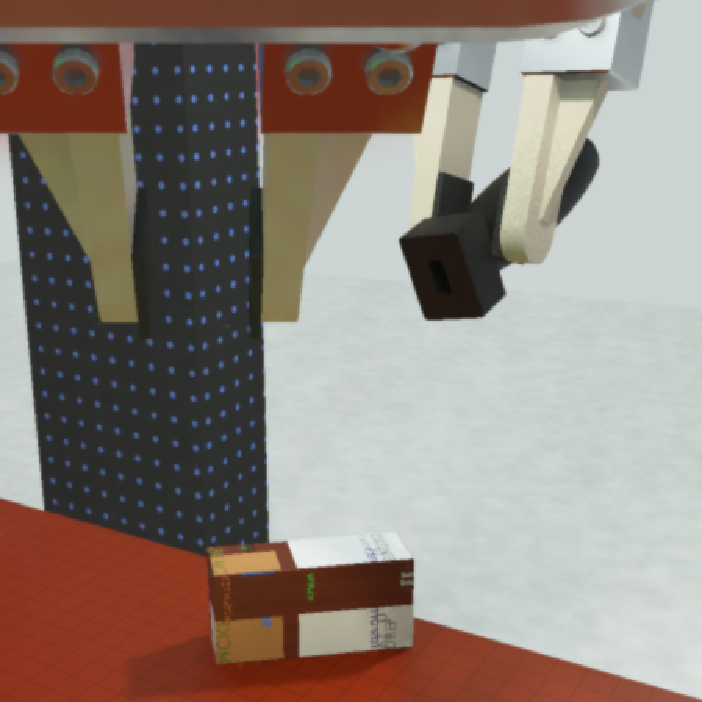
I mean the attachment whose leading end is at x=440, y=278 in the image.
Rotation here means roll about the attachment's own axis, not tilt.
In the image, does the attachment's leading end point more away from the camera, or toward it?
toward
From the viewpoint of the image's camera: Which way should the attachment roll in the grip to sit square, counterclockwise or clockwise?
clockwise
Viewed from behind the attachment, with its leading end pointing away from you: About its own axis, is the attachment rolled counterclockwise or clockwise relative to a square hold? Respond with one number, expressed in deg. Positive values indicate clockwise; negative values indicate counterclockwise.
10.7
